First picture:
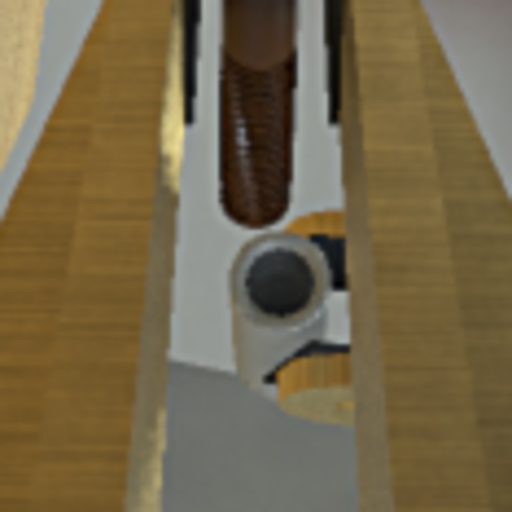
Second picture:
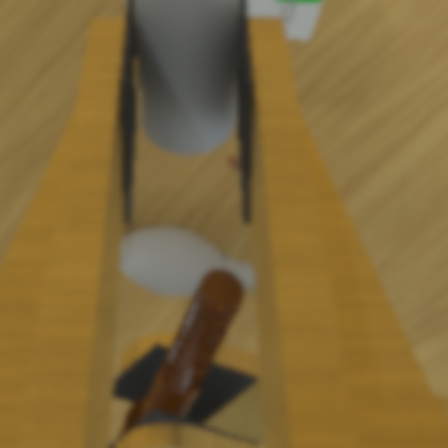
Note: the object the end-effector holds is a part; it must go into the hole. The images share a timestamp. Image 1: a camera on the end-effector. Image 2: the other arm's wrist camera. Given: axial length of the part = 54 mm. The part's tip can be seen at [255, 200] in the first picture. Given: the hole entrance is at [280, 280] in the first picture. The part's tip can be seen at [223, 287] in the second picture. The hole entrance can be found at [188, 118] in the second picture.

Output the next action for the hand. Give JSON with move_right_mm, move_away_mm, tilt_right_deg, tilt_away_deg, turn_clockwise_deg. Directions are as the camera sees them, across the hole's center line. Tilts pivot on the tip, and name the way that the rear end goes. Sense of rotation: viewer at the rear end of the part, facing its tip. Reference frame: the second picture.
{"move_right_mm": -5.5, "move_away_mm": -3.0, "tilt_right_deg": 15, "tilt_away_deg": 1, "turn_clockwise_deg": 0}
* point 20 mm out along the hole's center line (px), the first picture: [281, 231]
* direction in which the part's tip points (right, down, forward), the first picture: [0.00, 0.73, 0.69]
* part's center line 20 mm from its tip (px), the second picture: [192, 350]
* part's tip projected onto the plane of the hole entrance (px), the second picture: [226, 102]
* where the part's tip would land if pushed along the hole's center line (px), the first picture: [257, 321]
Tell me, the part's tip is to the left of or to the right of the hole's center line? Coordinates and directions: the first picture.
left
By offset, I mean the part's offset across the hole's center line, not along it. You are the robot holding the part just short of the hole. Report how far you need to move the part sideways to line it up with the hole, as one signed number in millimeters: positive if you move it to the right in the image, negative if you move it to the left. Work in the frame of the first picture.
+3.0 mm
